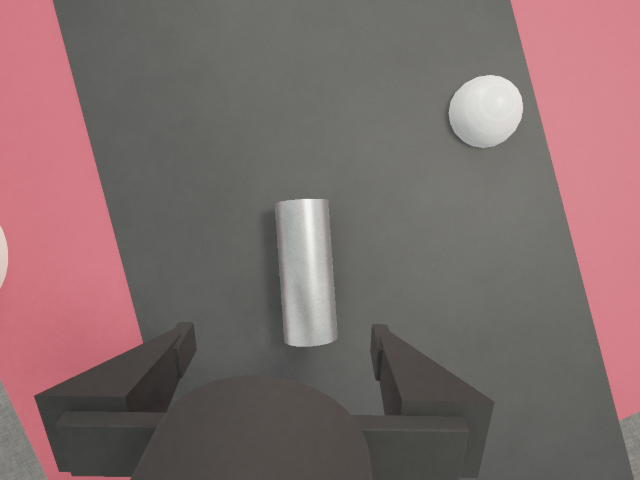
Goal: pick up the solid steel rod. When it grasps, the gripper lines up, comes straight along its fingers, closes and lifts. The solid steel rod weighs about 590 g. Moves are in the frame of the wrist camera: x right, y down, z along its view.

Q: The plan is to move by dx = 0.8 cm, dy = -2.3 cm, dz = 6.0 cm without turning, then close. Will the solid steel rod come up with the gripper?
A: Yes.

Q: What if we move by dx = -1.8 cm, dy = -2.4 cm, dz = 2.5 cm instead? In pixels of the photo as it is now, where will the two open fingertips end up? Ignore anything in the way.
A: (177, 280) and (330, 282)

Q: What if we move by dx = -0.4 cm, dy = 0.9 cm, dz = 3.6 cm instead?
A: (209, 335) and (355, 336)

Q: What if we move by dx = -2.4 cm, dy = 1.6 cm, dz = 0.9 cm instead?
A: (154, 363) and (320, 365)
